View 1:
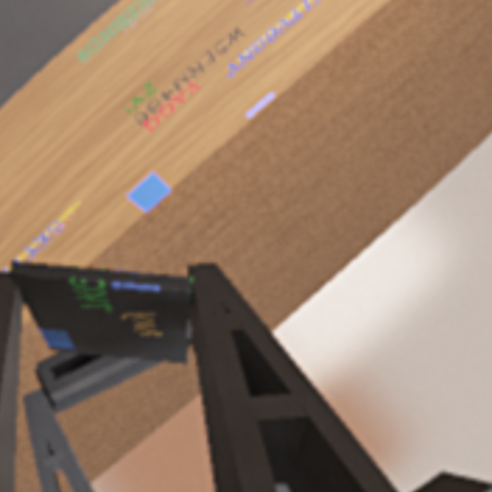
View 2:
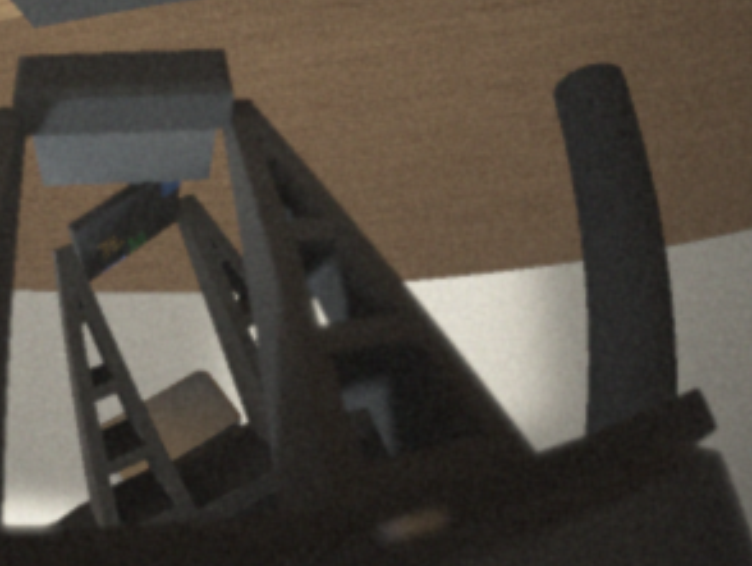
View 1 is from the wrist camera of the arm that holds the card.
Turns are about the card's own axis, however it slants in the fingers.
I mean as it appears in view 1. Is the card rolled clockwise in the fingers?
yes
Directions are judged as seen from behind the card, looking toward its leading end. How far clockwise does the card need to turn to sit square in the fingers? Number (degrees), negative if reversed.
-10
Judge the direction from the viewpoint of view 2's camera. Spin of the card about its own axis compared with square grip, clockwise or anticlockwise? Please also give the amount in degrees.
10° anticlockwise
